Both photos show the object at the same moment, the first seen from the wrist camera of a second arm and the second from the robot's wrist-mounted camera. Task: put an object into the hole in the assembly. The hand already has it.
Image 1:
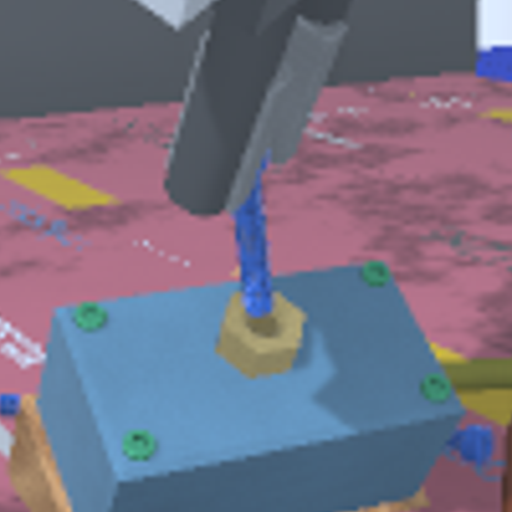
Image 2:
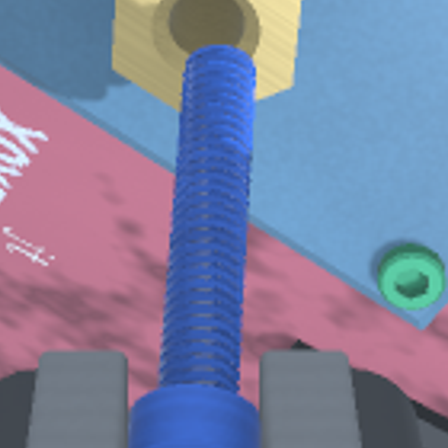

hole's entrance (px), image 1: x=264, y=320
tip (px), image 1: x=259, y=307
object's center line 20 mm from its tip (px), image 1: x=250, y=223
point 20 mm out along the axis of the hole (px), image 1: x=289, y=253
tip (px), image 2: x=220, y=66
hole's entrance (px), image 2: x=205, y=30
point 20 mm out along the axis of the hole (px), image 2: x=187, y=145
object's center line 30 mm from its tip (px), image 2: x=198, y=380
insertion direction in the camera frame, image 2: [0.08, -0.44, 0.89]
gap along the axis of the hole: 4 mm
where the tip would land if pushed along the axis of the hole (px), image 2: x=223, y=46
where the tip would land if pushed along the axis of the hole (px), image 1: x=255, y=320

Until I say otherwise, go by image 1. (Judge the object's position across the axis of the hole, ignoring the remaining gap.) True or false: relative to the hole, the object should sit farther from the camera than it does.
True

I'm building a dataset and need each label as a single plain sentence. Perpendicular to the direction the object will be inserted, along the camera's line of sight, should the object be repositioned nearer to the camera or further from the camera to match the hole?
It should be repositioned further from the camera.

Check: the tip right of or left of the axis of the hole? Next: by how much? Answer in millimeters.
left, 2 mm

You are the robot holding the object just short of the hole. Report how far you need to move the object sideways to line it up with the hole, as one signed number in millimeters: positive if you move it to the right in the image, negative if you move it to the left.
+2 mm

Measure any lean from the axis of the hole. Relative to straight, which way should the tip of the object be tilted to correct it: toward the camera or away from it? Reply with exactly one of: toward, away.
away
